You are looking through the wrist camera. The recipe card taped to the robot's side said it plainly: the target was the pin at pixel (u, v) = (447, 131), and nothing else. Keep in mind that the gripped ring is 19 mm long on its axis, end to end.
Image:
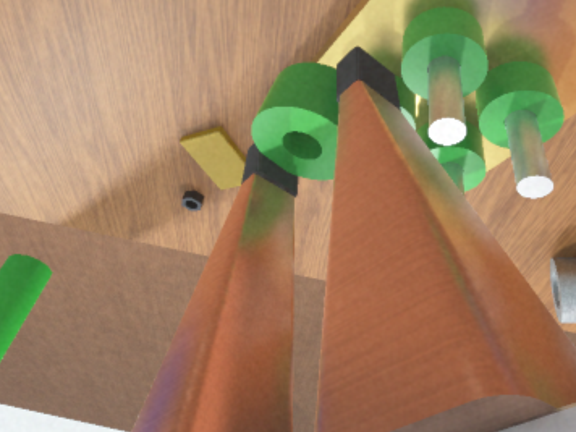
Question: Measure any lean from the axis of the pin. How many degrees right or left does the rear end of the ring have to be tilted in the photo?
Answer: 9° right.
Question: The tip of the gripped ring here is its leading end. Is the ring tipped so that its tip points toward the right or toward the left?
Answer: Its tip points toward the right.
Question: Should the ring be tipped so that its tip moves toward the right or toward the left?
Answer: Its tip should move toward the left.
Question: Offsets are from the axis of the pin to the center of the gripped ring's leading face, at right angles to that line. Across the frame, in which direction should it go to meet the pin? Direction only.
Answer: right
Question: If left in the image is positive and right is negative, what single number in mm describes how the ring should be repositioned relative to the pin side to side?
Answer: -41.5 mm
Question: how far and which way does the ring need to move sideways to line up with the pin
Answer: 41.5 mm right
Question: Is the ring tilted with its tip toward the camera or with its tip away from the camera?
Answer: It's tilted 5° with its tip toward the camera.
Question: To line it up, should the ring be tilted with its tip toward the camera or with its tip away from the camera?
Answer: Tilt it 5° with its tip away from the camera.
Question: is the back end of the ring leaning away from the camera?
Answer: yes
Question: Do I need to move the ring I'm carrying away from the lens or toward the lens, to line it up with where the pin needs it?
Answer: I need to move it away from the lens.
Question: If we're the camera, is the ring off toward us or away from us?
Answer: toward us
